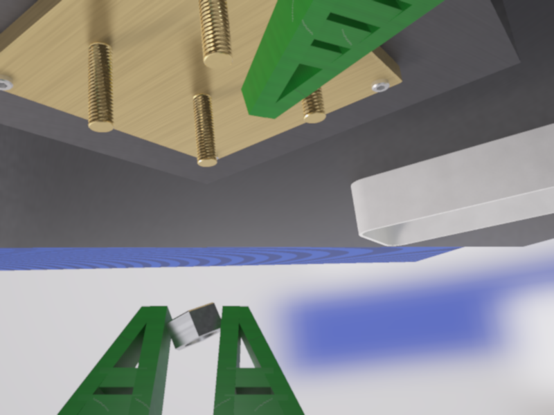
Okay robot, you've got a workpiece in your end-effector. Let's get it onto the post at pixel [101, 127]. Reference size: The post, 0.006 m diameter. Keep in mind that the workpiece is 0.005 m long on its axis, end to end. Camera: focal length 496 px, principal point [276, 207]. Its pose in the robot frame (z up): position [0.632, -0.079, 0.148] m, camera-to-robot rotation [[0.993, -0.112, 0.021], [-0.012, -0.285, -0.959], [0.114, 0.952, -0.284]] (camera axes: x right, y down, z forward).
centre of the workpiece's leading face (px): [191, 313]
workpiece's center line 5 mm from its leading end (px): [201, 338]
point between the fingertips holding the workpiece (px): [197, 313]
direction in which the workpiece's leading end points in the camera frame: [-0.42, -0.87, 0.27]
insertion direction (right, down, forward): [-0.11, -0.95, 0.28]
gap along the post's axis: 47 mm
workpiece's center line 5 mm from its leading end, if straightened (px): [192, 340]
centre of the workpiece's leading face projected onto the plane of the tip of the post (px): [177, 93]
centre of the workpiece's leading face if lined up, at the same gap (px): [104, 329]
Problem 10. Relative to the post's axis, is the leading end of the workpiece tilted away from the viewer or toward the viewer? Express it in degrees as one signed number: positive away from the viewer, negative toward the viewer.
5
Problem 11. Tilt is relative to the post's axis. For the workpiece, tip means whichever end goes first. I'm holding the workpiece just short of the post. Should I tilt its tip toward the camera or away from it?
Toward the camera.
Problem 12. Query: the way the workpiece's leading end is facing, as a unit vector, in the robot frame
[-0.31, 0.00, -0.95]
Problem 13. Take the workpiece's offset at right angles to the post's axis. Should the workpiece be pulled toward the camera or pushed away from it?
pushed
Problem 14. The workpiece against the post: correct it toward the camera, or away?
away
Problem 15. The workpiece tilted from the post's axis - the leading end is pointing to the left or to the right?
left
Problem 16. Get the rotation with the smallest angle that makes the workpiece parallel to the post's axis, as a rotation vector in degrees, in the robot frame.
[0, -18, 0]
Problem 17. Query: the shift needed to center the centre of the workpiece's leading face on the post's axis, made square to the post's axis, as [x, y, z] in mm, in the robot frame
[-20.6, -11.7, 0.0]
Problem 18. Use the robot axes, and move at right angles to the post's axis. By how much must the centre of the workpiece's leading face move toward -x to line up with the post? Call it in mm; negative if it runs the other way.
21
